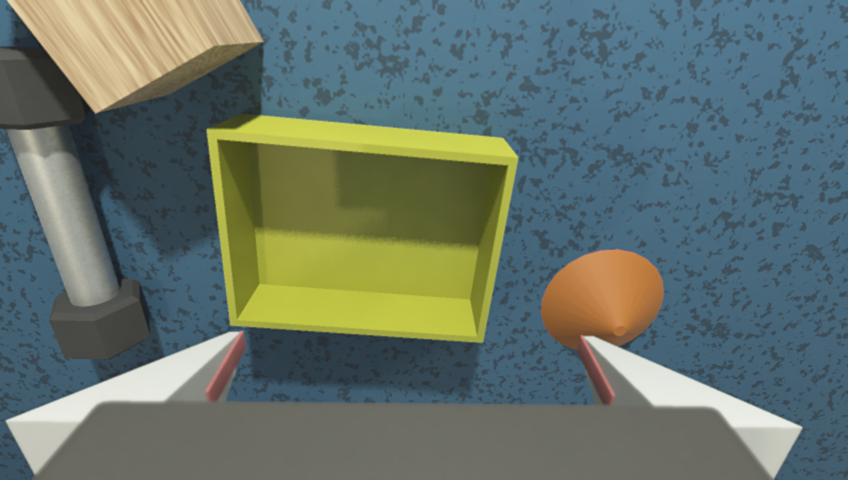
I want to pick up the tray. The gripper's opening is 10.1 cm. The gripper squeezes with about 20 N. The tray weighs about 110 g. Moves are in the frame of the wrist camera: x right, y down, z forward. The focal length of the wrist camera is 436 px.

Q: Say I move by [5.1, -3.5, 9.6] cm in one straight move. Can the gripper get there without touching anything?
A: Yes
